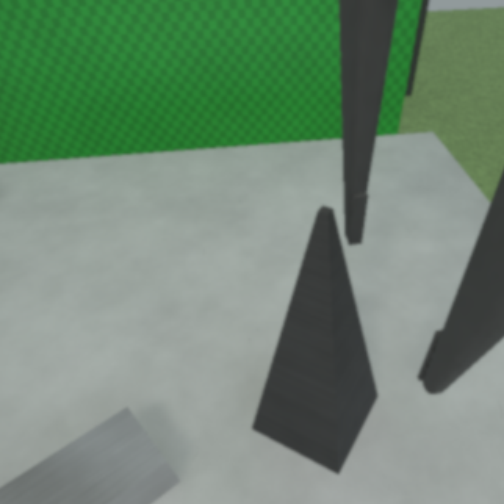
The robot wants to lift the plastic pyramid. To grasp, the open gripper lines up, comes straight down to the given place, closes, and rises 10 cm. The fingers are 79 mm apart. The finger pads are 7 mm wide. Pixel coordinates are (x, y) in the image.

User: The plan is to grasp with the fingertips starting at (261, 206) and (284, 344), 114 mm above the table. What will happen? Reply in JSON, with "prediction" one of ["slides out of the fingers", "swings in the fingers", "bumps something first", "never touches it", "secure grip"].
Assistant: {"prediction": "never touches it"}
